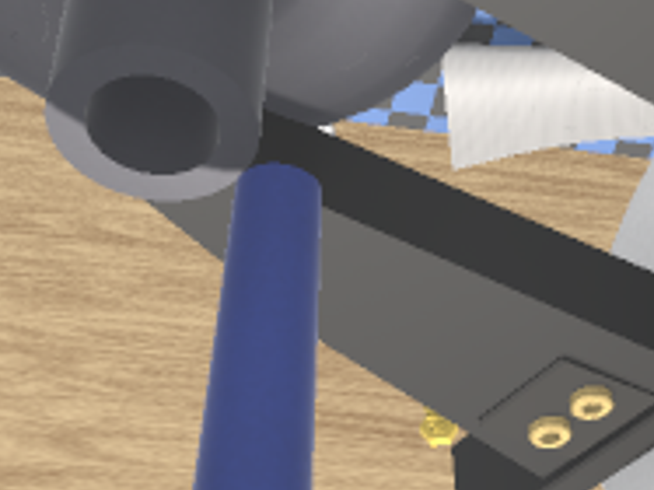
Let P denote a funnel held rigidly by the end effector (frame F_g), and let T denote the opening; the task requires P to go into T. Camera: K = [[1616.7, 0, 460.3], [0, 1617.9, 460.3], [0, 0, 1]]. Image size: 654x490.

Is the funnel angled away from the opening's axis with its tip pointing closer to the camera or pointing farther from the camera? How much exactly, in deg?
5.2° closer

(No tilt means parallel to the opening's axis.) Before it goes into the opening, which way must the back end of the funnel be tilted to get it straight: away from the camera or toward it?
The back end must be tilted 5.2° toward the camera.

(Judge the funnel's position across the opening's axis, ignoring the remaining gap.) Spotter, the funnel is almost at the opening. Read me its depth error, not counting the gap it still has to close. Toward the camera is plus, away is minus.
-2.2 mm

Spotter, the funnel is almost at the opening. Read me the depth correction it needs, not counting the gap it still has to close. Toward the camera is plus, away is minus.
+2.2 mm

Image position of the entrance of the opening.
[152, 126]

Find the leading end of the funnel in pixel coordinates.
[278, 191]

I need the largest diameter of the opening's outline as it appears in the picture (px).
138

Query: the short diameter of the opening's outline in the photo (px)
97

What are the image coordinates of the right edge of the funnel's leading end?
[321, 197]

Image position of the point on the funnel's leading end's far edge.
[274, 217]

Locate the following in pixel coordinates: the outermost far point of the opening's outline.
[149, 174]

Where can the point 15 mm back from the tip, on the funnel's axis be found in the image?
[266, 337]

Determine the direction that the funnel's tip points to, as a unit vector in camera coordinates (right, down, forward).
[0.01, -0.87, 0.49]

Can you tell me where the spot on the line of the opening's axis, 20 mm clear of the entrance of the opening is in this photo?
[125, 309]

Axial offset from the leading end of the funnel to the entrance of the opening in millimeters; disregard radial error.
3.2 mm

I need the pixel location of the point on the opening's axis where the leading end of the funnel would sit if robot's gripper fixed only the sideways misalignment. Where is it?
[148, 153]

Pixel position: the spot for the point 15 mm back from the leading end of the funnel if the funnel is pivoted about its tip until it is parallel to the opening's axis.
[267, 328]

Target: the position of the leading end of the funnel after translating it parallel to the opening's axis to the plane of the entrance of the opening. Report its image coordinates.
[281, 164]
